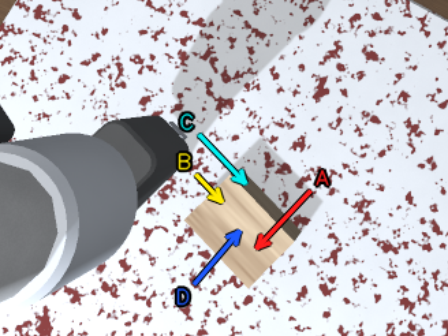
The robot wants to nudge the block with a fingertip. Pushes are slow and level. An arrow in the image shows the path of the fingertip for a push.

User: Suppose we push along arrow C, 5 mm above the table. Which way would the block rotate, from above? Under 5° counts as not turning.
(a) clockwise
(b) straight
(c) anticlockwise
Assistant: a
